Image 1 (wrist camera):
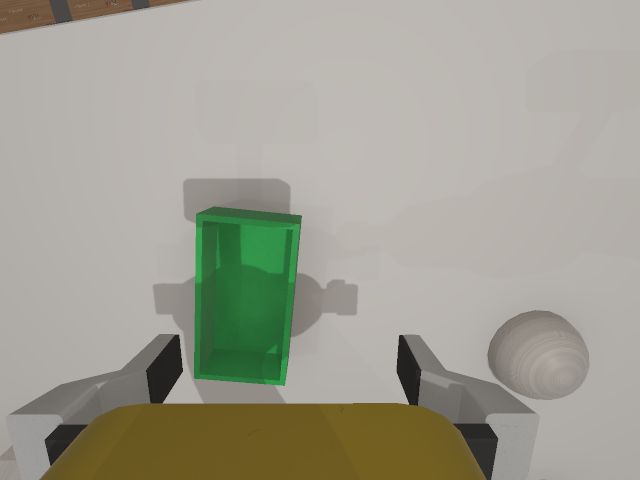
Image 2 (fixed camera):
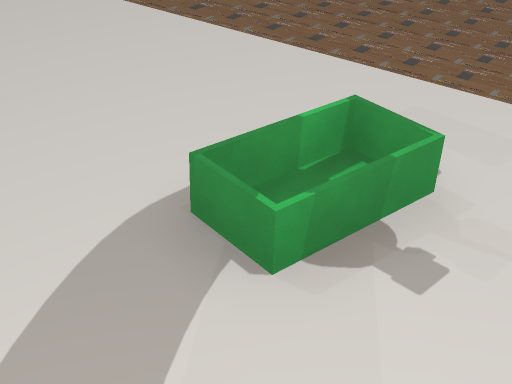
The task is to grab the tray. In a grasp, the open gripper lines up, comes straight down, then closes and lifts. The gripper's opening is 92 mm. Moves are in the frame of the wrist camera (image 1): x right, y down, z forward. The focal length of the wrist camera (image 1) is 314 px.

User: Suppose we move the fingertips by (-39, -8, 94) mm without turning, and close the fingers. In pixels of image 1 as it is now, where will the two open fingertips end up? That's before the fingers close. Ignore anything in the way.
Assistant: (185, 295) and (312, 296)

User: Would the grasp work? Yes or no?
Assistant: Yes
